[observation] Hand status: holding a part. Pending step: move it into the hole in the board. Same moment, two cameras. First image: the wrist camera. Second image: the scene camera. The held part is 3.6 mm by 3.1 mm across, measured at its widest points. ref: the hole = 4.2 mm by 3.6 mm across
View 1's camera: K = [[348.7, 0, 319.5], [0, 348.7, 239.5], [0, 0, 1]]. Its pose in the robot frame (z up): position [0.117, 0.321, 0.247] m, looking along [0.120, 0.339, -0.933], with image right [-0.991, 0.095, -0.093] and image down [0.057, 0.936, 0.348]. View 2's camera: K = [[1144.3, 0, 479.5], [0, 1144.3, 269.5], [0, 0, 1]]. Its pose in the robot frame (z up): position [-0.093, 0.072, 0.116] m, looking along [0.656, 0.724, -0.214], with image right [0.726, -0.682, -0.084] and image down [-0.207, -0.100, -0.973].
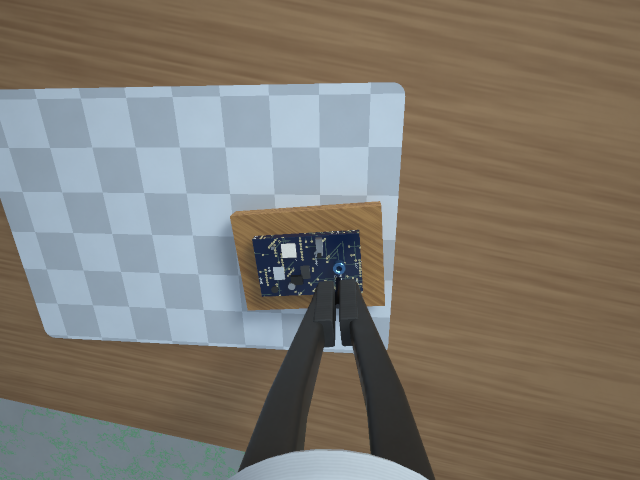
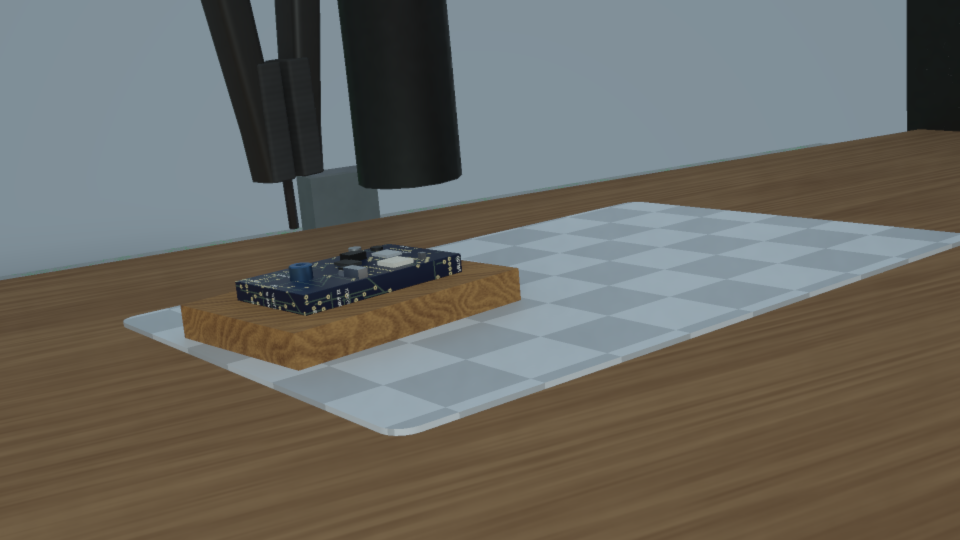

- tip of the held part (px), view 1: (338, 279)
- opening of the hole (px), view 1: (339, 269)
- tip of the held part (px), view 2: (294, 228)
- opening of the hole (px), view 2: (300, 264)
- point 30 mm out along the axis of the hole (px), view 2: (290, 183)
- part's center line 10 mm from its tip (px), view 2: (290, 201)
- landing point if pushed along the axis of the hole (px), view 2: (298, 264)
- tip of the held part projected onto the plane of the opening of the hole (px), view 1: (339, 270)

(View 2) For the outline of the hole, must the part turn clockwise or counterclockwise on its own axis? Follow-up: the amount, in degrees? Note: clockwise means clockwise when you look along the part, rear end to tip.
Unclear from this view: somewhere between 21° clockwise and 25° counterclockwise. A closer look or another angle would help.

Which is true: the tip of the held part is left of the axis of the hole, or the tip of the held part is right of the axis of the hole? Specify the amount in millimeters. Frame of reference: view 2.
0 mm

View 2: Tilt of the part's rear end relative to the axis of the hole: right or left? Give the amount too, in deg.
1° left

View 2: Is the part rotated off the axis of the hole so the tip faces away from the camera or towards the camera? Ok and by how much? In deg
2° away

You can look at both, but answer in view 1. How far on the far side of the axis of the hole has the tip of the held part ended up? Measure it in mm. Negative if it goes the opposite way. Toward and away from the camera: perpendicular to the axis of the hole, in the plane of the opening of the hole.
+1
